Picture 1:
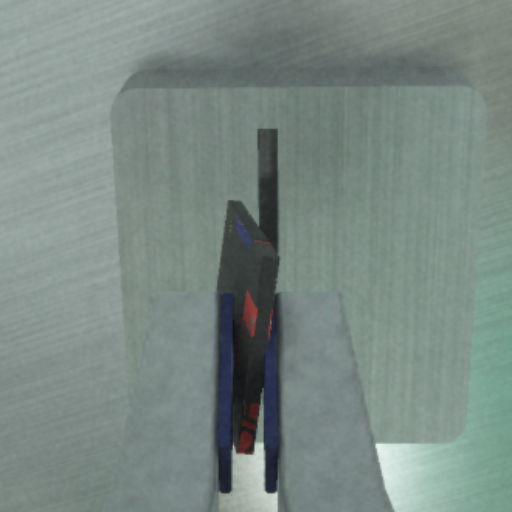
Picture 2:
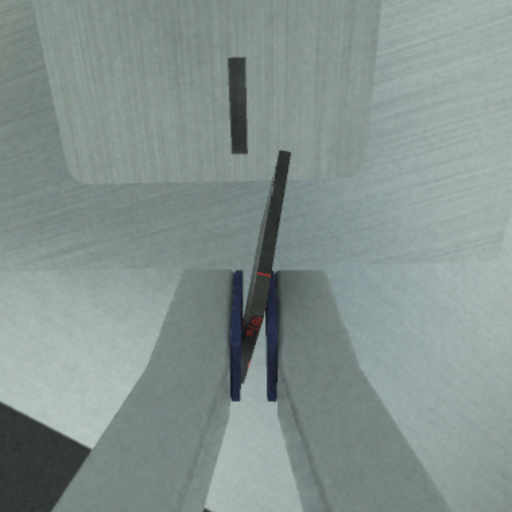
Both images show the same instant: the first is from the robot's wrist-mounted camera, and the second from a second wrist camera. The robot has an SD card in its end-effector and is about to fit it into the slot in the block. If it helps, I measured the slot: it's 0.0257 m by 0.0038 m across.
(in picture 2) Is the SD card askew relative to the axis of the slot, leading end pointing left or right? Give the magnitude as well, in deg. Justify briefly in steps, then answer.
Leading end at (274, 191)
30 mm back along its center line: (248, 340)
If it were straight, that would be at (283, 321)
The difference has a component of 35.6 px left
At about 6.49 px/mm, that's 35.6 / 6.49 = 5.5 mm
Its tail end leans asin(5.5 / 30) = 11° that way, so its leading end points right
Answer: Right, 11°

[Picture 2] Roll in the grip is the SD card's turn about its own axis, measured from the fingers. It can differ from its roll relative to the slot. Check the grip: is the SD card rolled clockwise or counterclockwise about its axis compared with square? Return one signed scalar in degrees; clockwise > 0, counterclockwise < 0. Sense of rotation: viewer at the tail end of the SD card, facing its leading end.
7

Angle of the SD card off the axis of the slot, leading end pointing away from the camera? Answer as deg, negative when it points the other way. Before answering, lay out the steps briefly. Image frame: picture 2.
If it were straight, the SD card would be seen about 41° from end-on
It's seen about 52° from end-on
Its tail end leans 52 - 41 = 11° away from the camera, so its leading end points toward the camera
Answer: -11

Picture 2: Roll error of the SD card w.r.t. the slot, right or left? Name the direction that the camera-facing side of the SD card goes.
Right

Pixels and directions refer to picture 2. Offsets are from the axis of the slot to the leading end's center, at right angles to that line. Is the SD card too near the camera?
Yes

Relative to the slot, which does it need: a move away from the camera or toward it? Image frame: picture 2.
away
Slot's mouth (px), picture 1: (268, 192)
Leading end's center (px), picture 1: (224, 275)
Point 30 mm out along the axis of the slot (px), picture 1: (268, 268)
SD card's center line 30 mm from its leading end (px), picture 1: (255, 350)
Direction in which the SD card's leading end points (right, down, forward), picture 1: [-0.15, -0.08, 0.99]
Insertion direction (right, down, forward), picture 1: [0.03, -0.27, 0.96]
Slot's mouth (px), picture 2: (238, 108)
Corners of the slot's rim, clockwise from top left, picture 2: (227, 57), (245, 57), (247, 154), (231, 154)
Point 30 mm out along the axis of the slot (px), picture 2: (238, 198)
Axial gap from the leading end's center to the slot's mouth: 29.9 mm
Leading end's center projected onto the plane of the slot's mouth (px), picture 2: (268, 102)
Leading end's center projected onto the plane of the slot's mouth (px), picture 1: (232, 199)

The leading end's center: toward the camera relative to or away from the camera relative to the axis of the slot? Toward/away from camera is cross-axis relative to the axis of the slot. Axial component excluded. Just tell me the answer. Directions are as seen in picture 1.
Away

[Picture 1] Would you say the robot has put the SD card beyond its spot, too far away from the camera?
Yes
